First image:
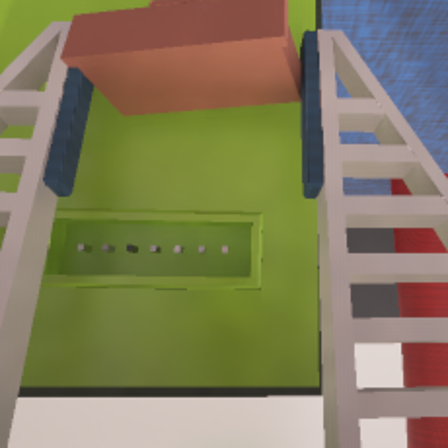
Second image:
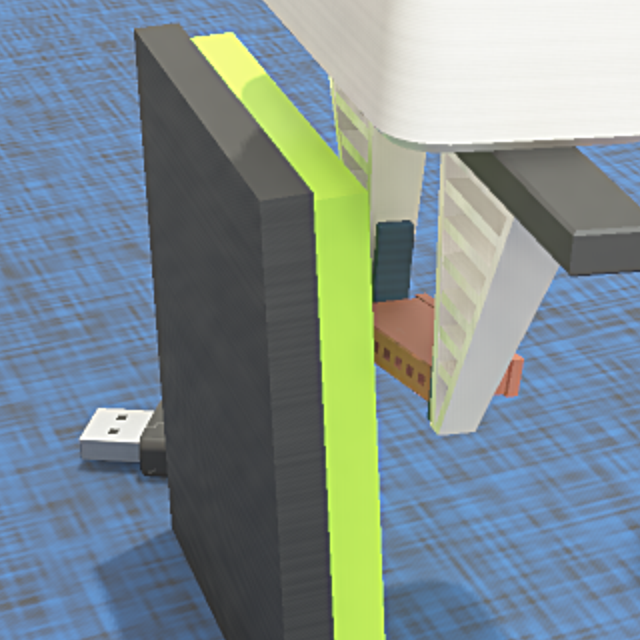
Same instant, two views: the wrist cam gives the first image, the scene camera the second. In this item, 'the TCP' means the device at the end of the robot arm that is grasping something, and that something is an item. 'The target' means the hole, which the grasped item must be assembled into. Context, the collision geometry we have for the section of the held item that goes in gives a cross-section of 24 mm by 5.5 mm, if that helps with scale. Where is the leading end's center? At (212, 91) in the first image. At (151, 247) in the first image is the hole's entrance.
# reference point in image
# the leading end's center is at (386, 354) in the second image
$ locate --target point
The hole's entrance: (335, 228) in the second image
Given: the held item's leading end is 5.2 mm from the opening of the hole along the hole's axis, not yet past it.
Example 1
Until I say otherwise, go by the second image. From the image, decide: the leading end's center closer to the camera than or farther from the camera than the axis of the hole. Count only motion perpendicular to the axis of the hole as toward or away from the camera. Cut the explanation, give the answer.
farther

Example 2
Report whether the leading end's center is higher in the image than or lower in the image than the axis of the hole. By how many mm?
lower, 19 mm

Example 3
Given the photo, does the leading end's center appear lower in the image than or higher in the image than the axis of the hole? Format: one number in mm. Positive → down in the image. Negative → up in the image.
+19

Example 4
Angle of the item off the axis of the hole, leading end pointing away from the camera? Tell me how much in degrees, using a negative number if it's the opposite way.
-18.8

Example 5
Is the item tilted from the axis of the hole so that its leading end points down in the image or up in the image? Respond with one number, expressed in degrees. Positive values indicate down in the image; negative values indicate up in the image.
-2.8

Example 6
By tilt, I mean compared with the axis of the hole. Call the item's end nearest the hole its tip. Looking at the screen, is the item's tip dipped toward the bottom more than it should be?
No

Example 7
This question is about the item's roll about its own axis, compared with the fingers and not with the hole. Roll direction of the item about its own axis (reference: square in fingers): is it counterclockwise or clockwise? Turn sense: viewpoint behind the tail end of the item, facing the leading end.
clockwise
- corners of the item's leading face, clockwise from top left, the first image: (131, 80), (301, 65), (301, 102), (123, 117)
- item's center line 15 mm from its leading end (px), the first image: (174, 27)
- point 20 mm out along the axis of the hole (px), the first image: (122, 235)
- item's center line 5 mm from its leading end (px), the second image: (414, 350)
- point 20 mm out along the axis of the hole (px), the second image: (464, 207)
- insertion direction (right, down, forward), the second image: [-0.94, 0.14, -0.32]
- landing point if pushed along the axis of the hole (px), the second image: (353, 360)
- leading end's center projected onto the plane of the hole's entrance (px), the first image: (214, 102)

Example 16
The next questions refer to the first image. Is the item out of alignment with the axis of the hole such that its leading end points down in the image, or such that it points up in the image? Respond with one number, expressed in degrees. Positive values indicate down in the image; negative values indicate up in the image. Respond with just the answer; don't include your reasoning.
+11.0
